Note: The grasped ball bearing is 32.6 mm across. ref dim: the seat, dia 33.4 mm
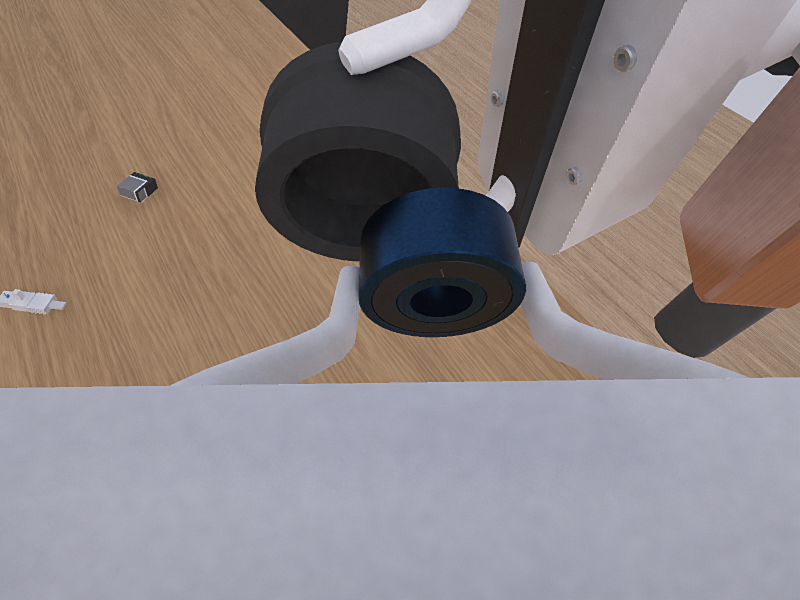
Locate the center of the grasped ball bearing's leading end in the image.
(436,243)
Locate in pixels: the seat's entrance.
(359,208)
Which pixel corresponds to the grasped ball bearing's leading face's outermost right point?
(512,242)
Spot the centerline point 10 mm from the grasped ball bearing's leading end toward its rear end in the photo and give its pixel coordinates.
(439,282)
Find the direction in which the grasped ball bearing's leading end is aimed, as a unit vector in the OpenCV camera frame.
[-0.02, -0.86, 0.51]
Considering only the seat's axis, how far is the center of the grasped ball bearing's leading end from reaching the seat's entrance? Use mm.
10 mm
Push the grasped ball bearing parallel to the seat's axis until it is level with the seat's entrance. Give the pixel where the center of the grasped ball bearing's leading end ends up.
(434,206)
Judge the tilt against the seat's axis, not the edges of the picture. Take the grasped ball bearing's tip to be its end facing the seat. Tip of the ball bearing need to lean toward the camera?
Yes
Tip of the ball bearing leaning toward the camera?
No
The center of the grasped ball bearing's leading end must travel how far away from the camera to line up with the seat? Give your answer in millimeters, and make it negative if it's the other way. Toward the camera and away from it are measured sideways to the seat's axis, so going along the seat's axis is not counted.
1
